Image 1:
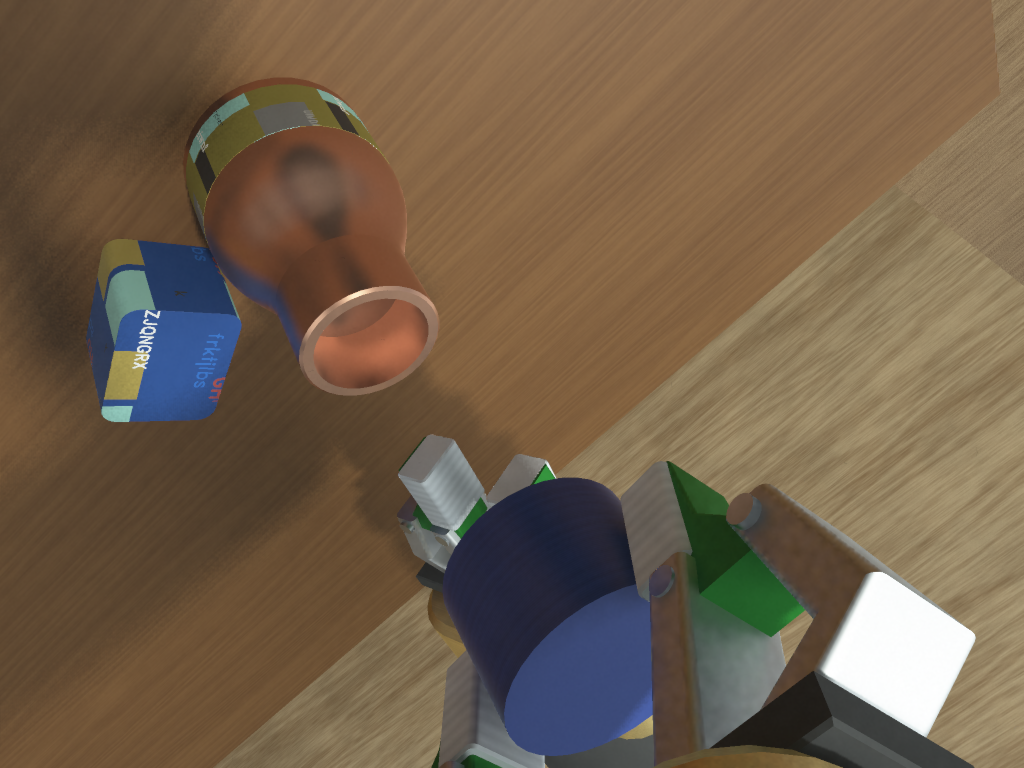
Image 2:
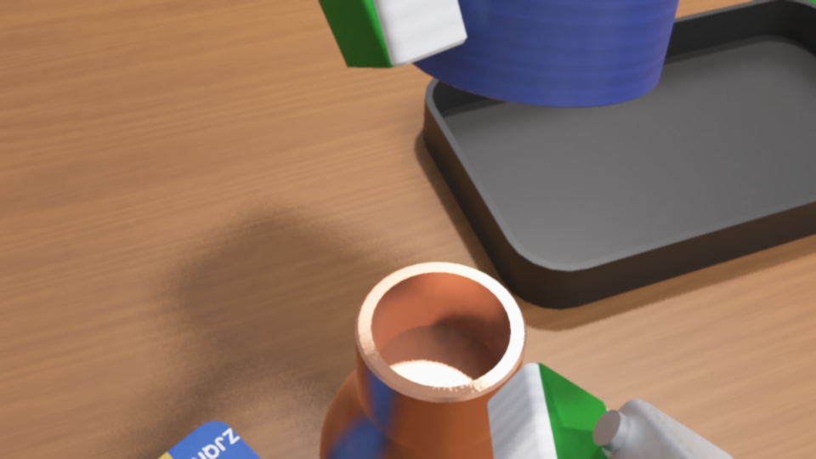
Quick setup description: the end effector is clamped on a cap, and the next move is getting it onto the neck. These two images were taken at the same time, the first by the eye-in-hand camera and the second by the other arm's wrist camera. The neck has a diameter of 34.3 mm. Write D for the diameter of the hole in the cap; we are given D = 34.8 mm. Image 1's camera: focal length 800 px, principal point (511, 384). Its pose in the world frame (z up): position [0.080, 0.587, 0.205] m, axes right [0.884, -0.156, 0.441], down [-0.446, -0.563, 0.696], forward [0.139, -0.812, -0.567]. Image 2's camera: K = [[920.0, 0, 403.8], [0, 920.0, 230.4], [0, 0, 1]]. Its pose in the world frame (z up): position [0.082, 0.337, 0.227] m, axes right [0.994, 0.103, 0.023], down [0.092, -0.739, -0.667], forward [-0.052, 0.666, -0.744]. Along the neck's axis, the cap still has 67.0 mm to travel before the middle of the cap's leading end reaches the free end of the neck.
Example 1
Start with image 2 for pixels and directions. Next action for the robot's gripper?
Tilt the cap's back end 17° towards the camera, pivoting on its leading end. Move the cap 9 mm left and 2 mm towards the camera. Then guide it straight on.
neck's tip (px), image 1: (372, 345)
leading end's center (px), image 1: (537, 560)
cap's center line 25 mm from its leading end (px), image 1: (605, 661)
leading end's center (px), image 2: (527, 53)
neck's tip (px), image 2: (441, 326)
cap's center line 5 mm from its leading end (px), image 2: (533, 20)
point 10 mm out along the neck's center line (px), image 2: (443, 295)
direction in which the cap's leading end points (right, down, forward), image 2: [-0.09, 0.85, 0.53]
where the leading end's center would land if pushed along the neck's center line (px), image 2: (486, 325)
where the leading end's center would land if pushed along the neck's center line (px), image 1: (406, 325)
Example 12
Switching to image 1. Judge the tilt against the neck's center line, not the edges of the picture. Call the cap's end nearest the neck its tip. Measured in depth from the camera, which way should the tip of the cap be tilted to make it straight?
Toward the camera
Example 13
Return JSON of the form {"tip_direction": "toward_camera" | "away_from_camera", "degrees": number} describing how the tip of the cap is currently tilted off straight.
{"tip_direction": "away_from_camera", "degrees": 16}
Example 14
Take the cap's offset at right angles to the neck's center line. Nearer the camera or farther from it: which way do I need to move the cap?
Farther from it.
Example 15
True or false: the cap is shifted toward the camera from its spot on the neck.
True
